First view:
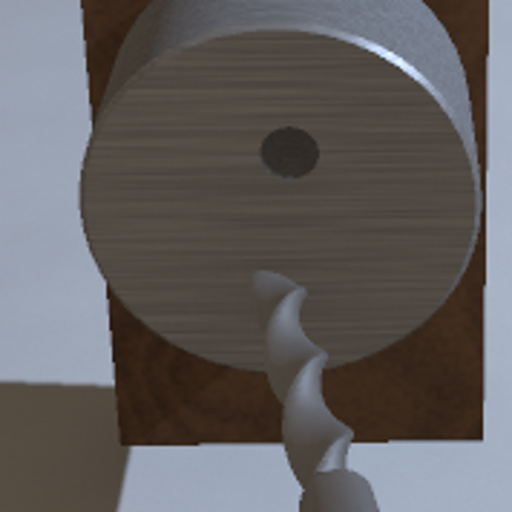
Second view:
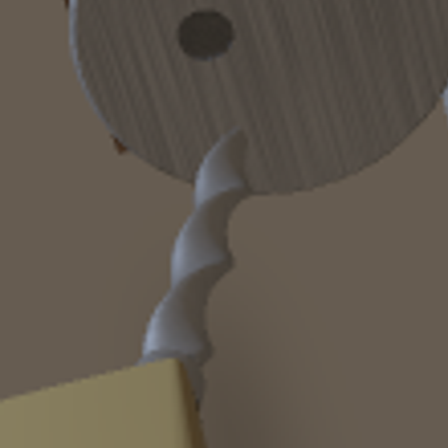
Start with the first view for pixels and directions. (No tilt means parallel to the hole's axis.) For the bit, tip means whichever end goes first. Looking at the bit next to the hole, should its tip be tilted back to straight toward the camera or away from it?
Its tip should be tilted back toward the camera.

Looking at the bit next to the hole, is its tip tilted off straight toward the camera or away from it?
Its tip is tilted off away from the camera.

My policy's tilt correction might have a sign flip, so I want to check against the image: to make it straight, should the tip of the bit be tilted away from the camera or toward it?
The tip should be tilted toward the camera.

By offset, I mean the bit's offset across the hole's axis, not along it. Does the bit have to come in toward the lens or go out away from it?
in

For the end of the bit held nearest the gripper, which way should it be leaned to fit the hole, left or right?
left

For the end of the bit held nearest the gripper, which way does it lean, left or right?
right

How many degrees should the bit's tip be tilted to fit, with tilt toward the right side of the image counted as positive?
9°
